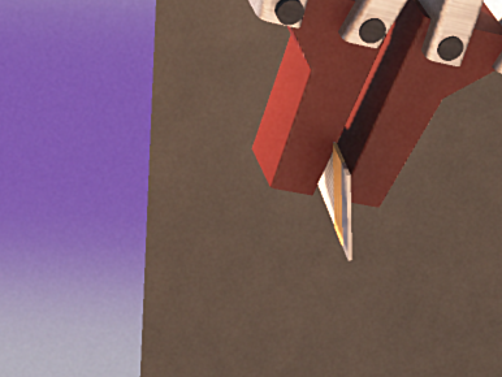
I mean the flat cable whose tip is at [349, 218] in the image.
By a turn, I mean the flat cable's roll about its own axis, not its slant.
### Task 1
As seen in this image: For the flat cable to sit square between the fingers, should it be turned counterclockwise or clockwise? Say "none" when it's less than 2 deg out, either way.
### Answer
clockwise
